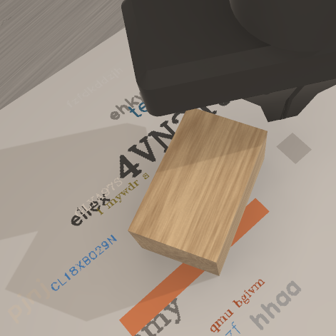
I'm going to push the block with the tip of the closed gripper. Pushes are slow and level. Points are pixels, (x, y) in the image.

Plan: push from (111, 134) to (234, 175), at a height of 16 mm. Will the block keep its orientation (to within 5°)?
No.
